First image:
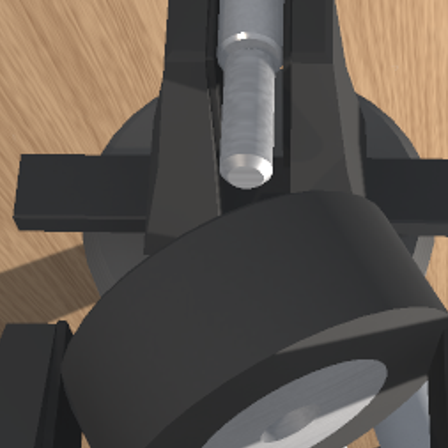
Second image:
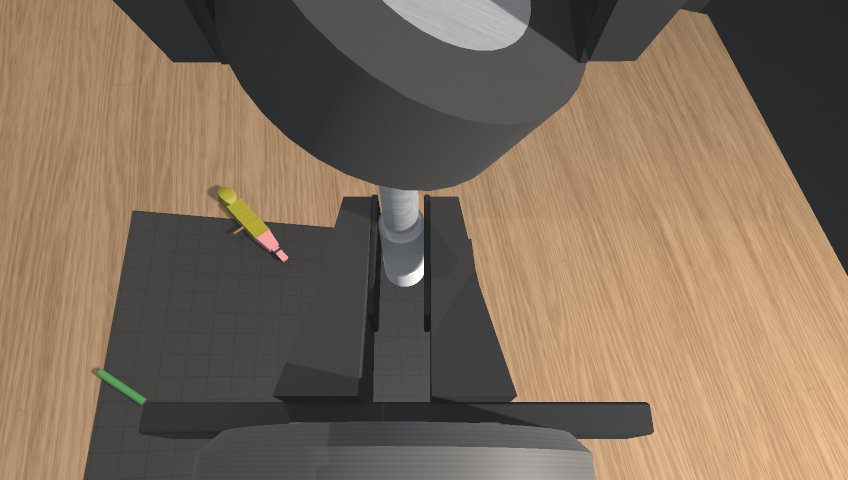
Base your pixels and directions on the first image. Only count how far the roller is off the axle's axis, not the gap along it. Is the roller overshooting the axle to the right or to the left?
left
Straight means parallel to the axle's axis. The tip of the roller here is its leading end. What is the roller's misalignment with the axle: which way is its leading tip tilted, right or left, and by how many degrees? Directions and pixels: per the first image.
Left, 28.8 degrees
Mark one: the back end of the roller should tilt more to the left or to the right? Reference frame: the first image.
left
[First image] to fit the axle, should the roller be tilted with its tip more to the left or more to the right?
right
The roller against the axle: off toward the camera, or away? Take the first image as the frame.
toward the camera
